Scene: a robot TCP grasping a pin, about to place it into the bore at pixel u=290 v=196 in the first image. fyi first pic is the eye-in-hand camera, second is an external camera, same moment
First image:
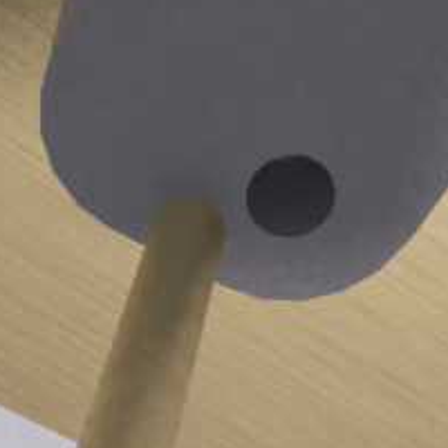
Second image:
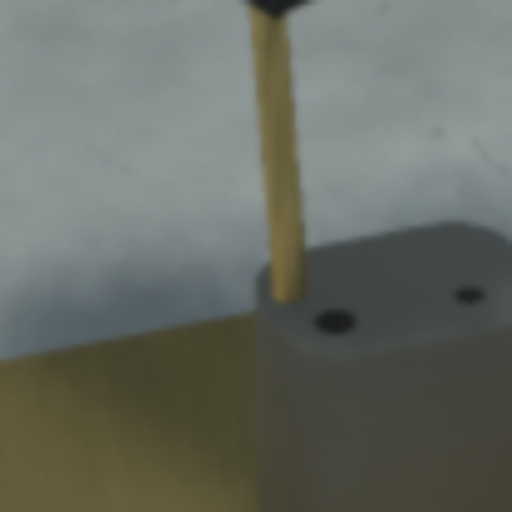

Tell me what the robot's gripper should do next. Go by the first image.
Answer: Tilt the pin's back end 6° right, pivoting on its leading end. Shift the pin 8 mm right and 1 mm towards the camera. Then push it straight in.
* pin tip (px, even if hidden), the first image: x=189, y=226
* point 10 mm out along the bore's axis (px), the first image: x=296, y=252
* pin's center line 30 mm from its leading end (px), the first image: x=135, y=414
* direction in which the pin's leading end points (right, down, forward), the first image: [0.21, -0.58, 0.79]
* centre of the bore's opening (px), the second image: x=335, y=321
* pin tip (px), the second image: x=291, y=297
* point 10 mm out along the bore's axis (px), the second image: x=335, y=271
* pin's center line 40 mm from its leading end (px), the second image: x=273, y=78
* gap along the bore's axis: 2 mm
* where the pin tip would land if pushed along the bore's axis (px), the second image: x=291, y=307
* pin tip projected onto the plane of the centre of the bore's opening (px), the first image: x=190, y=215
